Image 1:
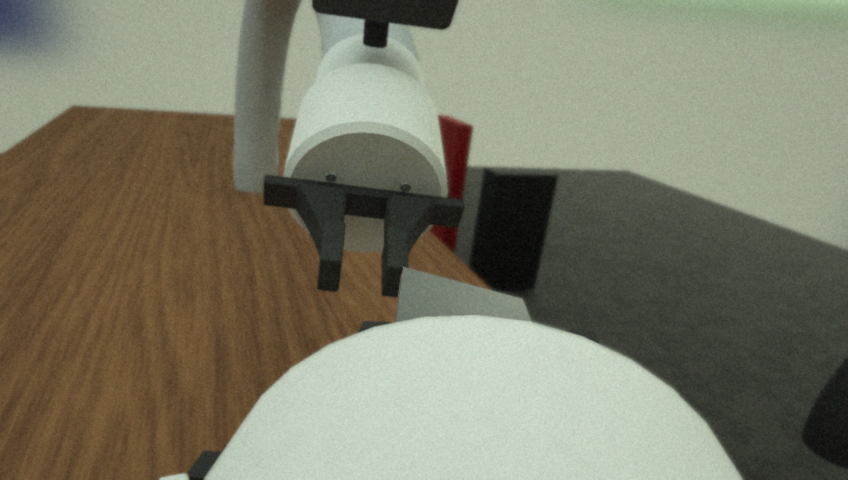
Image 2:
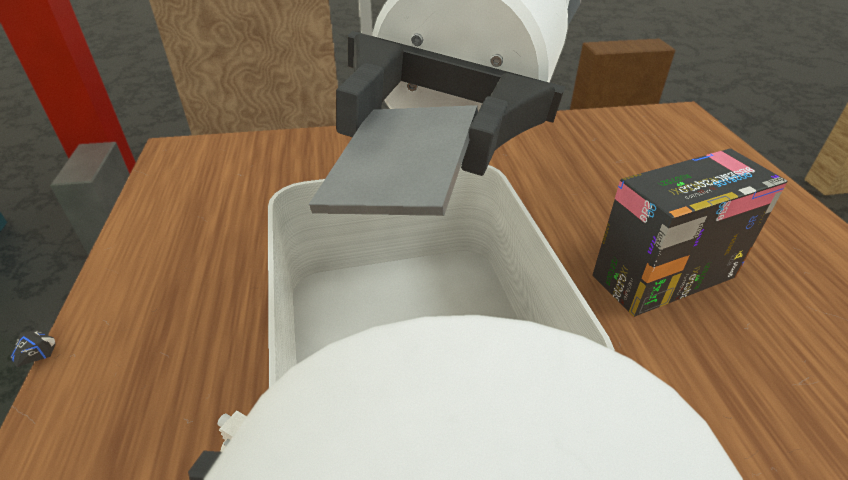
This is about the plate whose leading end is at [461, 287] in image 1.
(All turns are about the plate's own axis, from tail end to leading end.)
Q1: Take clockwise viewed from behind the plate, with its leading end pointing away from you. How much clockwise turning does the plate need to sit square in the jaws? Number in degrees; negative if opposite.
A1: -16
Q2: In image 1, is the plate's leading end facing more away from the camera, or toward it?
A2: away
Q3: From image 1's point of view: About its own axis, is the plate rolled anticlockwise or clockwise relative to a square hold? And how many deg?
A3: 16 deg clockwise
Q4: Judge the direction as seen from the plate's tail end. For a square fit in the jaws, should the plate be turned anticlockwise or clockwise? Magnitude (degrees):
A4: 16 deg anticlockwise
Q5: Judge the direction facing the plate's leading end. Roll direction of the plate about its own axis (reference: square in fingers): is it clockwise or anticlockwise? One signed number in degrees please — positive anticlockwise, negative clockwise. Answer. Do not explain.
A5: +16
